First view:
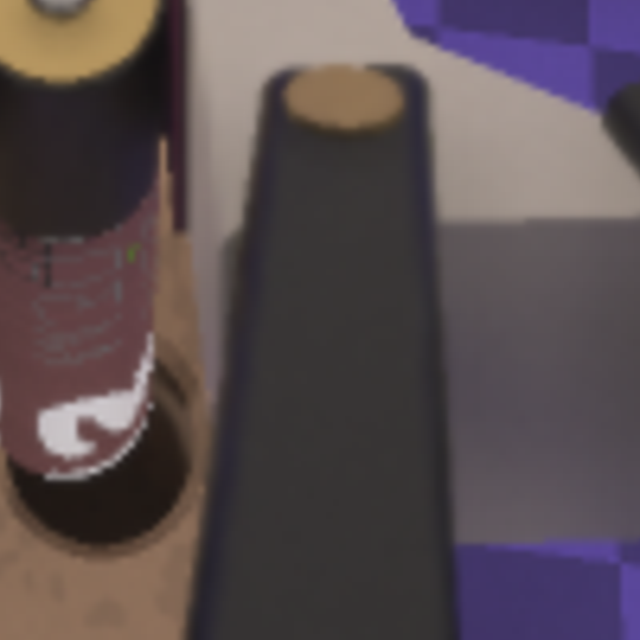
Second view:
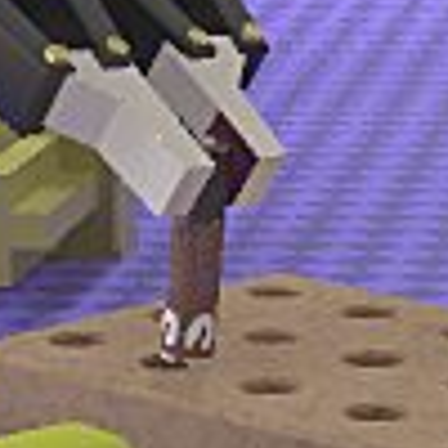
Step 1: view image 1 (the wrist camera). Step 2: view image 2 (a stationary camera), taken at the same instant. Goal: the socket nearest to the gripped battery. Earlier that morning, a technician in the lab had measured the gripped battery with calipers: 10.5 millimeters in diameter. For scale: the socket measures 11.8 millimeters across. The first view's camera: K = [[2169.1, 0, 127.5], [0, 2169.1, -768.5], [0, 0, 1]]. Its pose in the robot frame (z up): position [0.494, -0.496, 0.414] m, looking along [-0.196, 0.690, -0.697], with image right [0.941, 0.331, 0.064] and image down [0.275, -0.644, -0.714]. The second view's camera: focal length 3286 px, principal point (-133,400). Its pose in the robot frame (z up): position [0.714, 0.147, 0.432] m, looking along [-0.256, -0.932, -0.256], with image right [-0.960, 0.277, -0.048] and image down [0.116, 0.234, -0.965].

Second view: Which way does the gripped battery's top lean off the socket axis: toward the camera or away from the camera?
Toward

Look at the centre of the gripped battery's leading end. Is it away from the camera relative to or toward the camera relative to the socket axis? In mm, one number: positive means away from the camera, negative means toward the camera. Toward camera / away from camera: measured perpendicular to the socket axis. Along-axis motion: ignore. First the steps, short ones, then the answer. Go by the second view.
The second view: lower end at (187,358), socket at (171,361)
The first view: lower end at (66,390), socket at (100,433)
Let g be the gap along the axis, d the offset away from the second view's camera, and s the offset to the right in the second view
s ≈ 3.0 mm
In the second view it looks 0.6 mm out along the axis: 0.97 g + 0.25 d = 0.6
In the first view it looks 1.9 mm out along the axis: 0.29 g - 0.82 d + 0.49 s = 1.9
Solving: g = 0.7 mm, d = -0.3 mm
So: -0.3

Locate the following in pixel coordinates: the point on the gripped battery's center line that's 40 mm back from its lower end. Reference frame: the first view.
(62,35)

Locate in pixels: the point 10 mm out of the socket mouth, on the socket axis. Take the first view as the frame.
(109,376)

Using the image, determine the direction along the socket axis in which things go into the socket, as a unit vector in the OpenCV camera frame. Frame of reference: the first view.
[-0.06, 0.71, 0.70]

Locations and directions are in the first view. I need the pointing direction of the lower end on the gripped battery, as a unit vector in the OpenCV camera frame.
[-0.01, 0.78, 0.62]

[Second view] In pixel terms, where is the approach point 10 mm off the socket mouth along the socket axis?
(170,313)

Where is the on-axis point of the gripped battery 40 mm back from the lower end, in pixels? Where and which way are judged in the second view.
(203,163)

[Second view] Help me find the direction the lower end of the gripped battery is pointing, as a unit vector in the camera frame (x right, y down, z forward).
[-0.05, 0.95, 0.31]

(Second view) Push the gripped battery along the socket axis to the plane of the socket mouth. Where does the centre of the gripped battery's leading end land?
(187,361)

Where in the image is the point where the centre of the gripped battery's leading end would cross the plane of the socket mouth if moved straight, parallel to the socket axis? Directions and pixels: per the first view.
(66,394)

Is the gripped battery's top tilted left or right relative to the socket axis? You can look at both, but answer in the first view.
Left

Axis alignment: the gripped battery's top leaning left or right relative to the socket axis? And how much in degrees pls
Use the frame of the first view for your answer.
Left, 4°
